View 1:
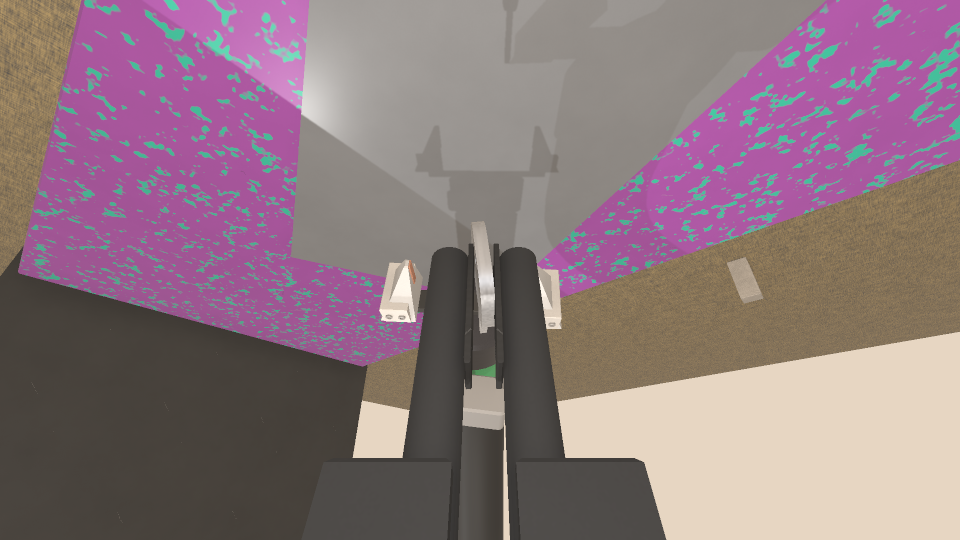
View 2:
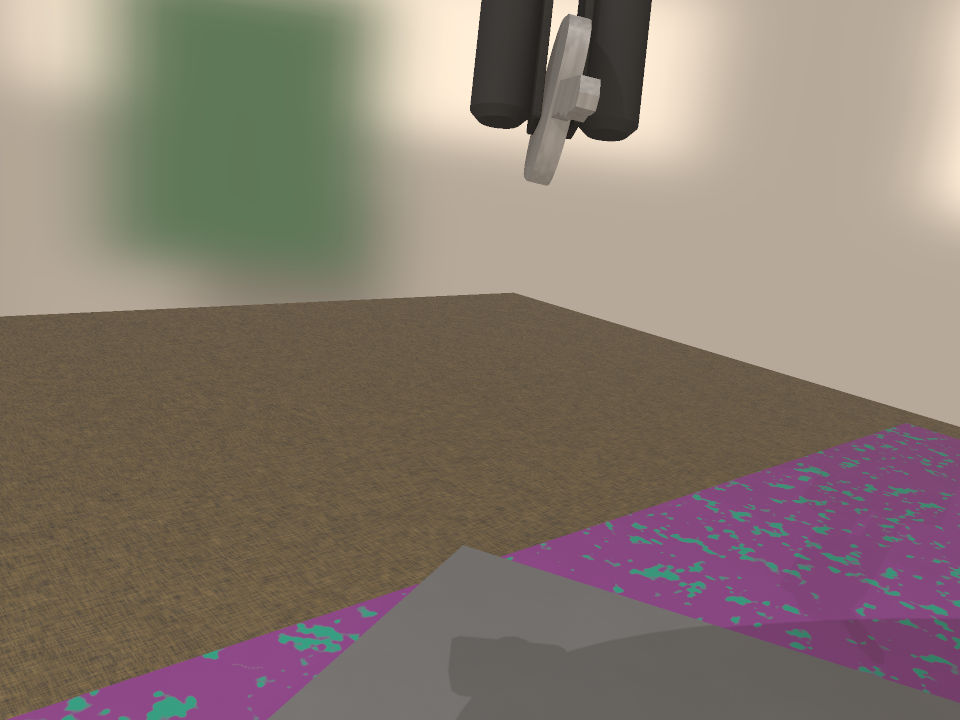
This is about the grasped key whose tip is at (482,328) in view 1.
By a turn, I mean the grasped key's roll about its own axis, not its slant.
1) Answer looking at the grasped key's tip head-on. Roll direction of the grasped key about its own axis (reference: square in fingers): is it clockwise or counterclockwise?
Clockwise

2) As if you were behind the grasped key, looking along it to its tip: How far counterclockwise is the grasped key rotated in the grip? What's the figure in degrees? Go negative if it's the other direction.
6.9

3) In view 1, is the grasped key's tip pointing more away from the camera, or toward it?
Away
